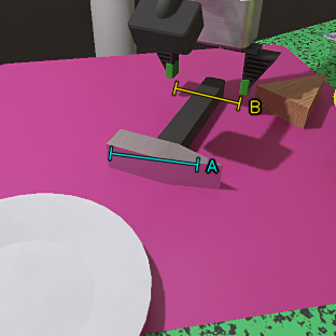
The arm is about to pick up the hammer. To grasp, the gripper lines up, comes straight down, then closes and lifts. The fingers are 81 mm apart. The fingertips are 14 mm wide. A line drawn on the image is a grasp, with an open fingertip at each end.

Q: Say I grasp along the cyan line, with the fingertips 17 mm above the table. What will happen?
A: A finger hits the hammer on the way in.
